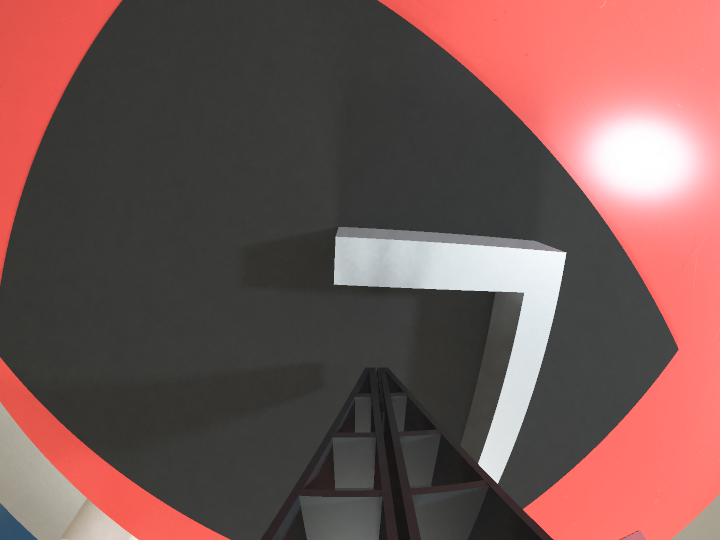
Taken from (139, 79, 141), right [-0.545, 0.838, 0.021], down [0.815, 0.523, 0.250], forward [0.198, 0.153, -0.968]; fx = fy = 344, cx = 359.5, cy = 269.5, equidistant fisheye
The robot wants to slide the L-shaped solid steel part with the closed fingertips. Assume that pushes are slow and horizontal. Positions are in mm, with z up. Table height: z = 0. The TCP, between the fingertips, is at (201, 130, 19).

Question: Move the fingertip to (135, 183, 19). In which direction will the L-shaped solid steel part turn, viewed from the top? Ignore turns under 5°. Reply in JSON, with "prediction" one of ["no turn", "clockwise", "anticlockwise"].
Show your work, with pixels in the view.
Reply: The push goes from (376, 381) to (555, 317).
In the view, it goes mostly right.
The center of mass is at (483, 341). Projected to the push's height, it's at (487, 346).
The push's line passes through the center of mass.
Pushing right, through the center of mass, slides it with almost no turn.
Answer: {"prediction": "no turn"}
